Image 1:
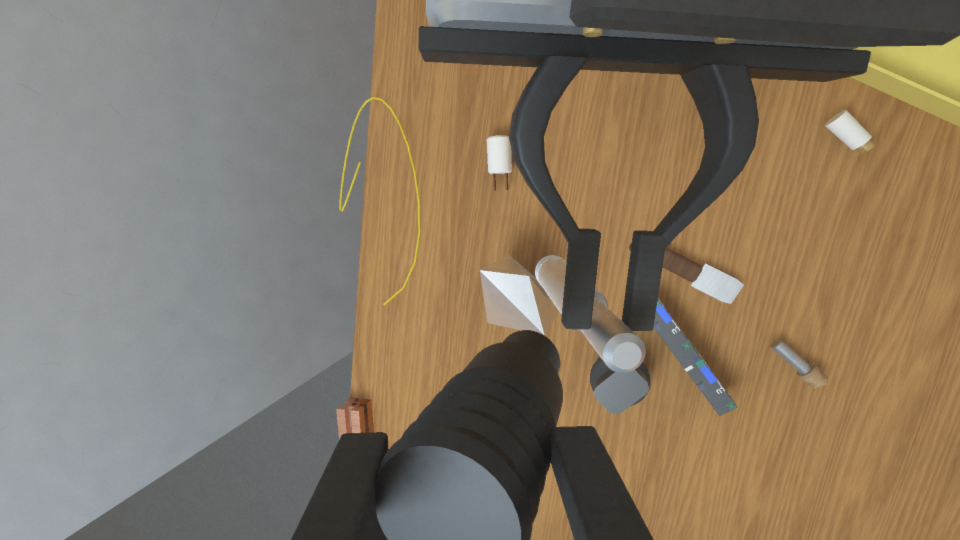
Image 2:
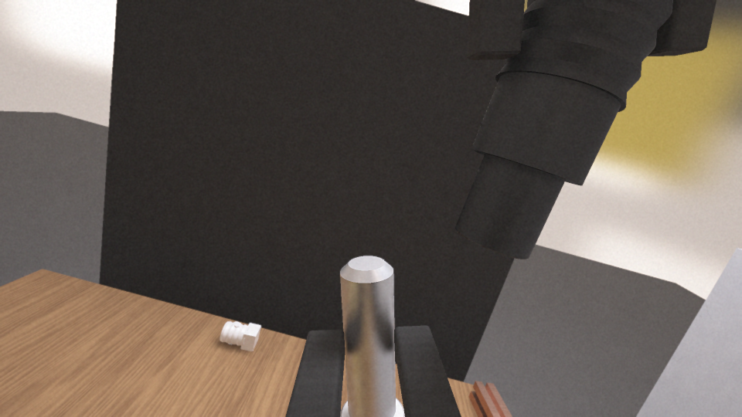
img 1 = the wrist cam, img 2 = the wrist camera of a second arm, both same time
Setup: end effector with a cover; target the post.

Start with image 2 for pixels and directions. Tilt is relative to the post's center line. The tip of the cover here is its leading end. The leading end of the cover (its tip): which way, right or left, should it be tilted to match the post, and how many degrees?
Right, 20°

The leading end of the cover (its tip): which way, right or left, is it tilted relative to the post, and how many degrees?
Left, 20°

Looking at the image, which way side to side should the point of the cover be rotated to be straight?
Right

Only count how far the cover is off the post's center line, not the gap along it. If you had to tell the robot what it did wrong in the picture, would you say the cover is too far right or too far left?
I'd say it's too far right.

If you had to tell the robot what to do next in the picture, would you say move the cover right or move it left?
I'd say move it left.

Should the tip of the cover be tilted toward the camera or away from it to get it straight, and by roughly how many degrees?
Away from the camera, 4°

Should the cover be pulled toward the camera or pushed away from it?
pulled
